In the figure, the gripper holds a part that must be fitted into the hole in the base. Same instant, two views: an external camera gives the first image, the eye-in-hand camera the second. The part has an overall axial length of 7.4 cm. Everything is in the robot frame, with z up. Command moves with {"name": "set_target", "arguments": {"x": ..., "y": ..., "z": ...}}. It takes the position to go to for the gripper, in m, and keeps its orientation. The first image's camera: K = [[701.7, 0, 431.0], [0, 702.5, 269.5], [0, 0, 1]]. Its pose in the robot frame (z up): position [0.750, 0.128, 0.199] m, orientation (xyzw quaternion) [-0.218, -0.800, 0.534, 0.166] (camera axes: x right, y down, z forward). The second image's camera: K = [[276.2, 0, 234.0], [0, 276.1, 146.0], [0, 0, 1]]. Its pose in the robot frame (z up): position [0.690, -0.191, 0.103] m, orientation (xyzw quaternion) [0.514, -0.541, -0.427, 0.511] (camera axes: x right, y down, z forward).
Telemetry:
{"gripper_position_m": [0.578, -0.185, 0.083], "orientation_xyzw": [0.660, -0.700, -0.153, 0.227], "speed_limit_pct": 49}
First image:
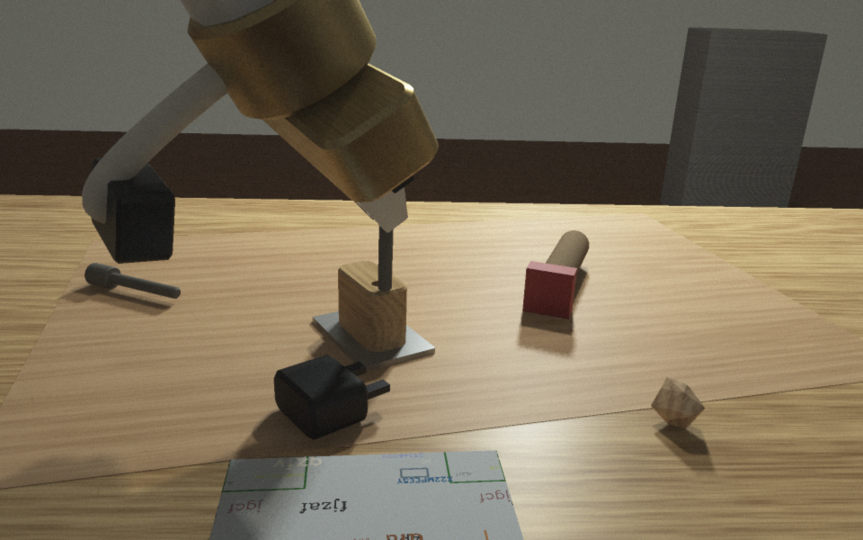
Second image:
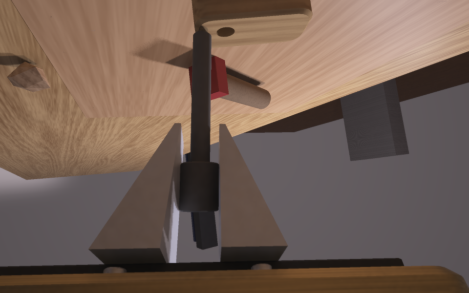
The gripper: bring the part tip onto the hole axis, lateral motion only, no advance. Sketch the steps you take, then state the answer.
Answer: Now at [0.578, -0.185, 0.083]
Move by [-0.001, -0.010, 0.000]
x: 0.578 - 0.001 = 0.577
y: -0.185 - 0.010 = -0.195
z: 0.083 + 0.000 = 0.083
Answer: {"name": "set_target", "arguments": {"x": 0.577, "y": -0.195, "z": 0.083}}
